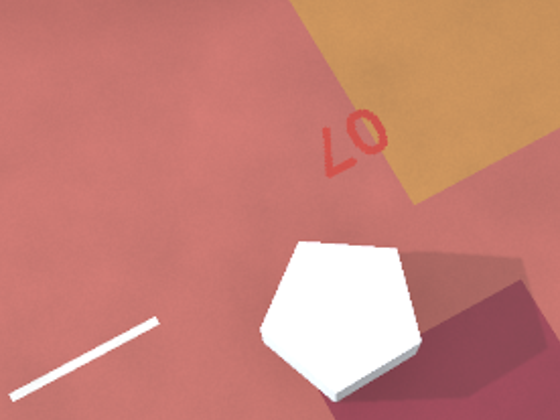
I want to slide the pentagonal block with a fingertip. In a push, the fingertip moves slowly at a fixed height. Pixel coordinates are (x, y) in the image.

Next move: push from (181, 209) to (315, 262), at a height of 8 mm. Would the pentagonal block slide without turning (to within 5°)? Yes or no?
No
